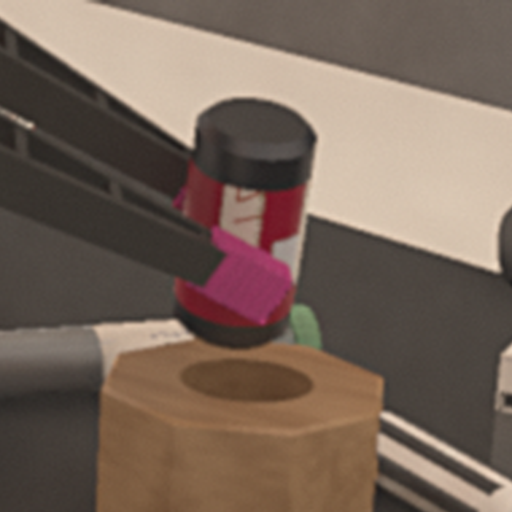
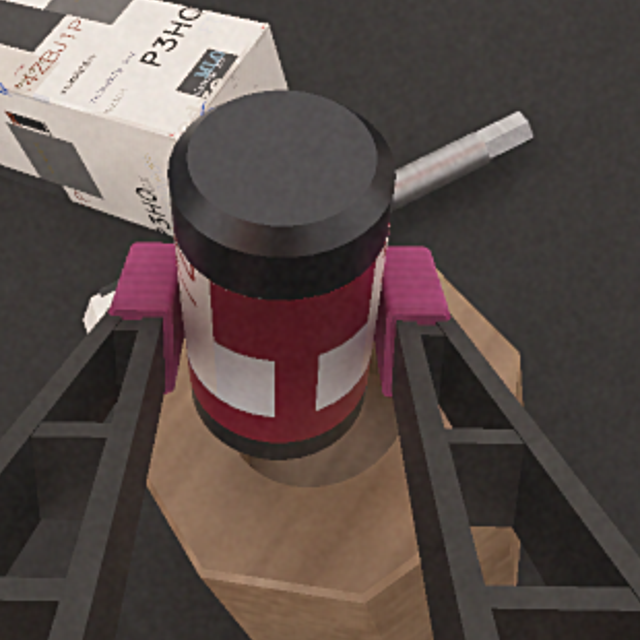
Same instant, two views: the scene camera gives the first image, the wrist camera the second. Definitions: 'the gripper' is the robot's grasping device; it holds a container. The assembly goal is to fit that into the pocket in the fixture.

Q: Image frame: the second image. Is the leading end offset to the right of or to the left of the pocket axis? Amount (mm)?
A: 4.0 mm left

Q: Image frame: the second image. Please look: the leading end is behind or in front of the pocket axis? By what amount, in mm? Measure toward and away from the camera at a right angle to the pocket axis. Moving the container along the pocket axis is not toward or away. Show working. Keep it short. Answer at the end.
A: The second image: leading end at (278,389), pocket at (315,399)
The first image: leading end at (229,324), pocket at (246,380)
Let g be the gap along the axis, d the offset away from the second image's camera, and s the offset to the right in the second image
s ≈ -4.0 mm
In the second image it looks 3.0 mm out along the axis: 0.51 g + 0.86 d + 0.02 s = 3.0
In the first image it looks 10.2 mm out along the axis: 0.95 g + 0.15 d - 0.28 s = 10.2
Solving: g = 9.9 mm, d = -2.3 mm
=> 2.3 mm in front

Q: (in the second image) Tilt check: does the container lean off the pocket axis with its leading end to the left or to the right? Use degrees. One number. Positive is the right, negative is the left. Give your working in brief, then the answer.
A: Leading end at (278,389)
30 mm back along its center line: (280,239)
If it were straight, that would be at (215,251)
The difference has a component of 64.3 px to the right
At about 9.49 px/mm, that's 64.3 / 9.49 = 6.8 mm
Its upper end leans asin(6.8 / 30) = 13° that way, so its leading end points to the left
=> -13
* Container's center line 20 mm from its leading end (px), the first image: (242,231)
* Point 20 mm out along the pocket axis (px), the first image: (253,278)
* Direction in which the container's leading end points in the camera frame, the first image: [-0.18, 0.79, 0.59]
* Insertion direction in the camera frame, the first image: [-0.10, 0.91, 0.40]
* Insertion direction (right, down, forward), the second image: [0.22, 0.59, 0.77]
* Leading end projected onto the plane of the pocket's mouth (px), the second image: (294,424)
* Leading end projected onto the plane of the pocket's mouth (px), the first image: (226,374)

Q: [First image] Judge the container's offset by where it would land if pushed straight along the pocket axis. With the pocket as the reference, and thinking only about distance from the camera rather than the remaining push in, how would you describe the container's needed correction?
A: Closer to the camera

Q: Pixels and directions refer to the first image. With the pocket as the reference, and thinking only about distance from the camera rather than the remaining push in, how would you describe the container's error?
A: Further from the camera than the target

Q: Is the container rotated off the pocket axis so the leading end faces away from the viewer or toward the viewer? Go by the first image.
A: Away

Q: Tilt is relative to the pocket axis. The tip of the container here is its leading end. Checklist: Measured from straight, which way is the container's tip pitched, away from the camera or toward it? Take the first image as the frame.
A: The tip is pitched 13° away from the camera.
